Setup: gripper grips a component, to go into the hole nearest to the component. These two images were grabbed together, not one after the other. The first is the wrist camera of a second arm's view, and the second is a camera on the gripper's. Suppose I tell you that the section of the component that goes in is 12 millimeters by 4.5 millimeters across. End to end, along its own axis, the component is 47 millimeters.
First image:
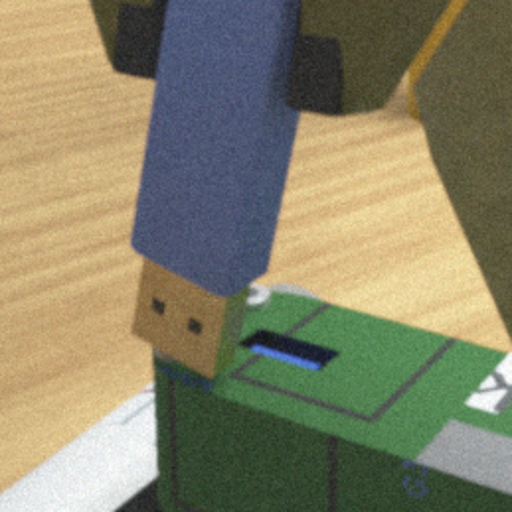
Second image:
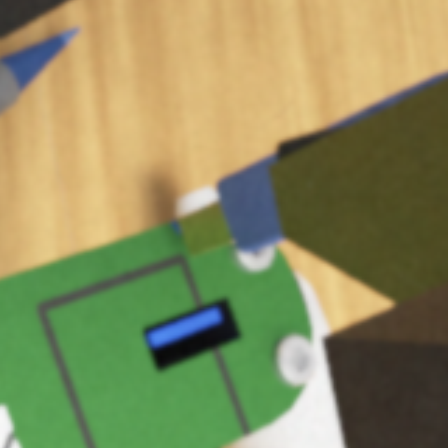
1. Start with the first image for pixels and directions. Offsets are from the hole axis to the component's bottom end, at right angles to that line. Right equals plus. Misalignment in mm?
-12 mm

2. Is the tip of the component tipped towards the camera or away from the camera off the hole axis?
away

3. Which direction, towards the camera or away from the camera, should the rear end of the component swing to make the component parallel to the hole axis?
away

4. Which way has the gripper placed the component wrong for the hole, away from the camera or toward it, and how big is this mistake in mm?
Toward the camera, 3 mm.

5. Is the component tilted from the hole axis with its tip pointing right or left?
left

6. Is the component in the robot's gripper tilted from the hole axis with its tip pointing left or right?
left
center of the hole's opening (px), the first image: (288, 348)
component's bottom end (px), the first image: (182, 348)
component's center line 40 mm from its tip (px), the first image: (239, 36)
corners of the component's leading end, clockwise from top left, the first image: (129, 334), (156, 318), (236, 362), (210, 380)
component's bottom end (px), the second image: (229, 221)
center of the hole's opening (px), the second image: (193, 333)
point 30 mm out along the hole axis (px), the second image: (397, 271)
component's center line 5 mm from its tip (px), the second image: (251, 212)
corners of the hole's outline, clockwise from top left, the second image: (140, 328), (227, 295), (243, 338), (157, 373)
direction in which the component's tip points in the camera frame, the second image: [-0.29, 0.17, 0.94]
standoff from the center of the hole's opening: 3 mm
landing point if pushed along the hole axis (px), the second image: (213, 228)
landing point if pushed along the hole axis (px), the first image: (183, 371)
